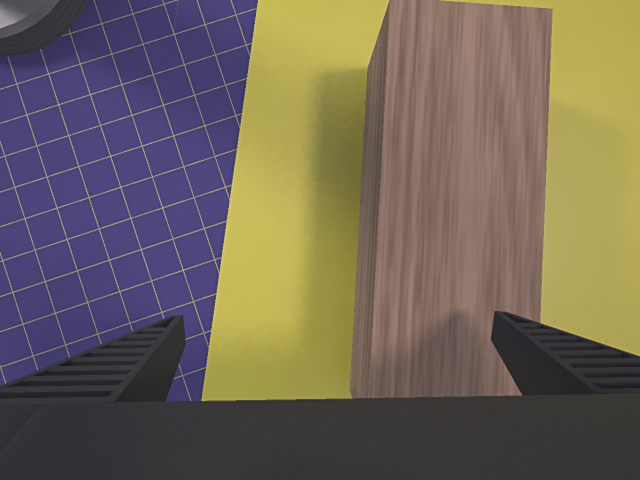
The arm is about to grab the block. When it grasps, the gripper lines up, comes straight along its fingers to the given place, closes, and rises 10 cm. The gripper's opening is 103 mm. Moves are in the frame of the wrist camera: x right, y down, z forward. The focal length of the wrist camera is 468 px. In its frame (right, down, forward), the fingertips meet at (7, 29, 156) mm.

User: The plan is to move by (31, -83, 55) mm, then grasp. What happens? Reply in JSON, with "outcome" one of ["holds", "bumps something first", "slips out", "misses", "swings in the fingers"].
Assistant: {"outcome": "holds"}
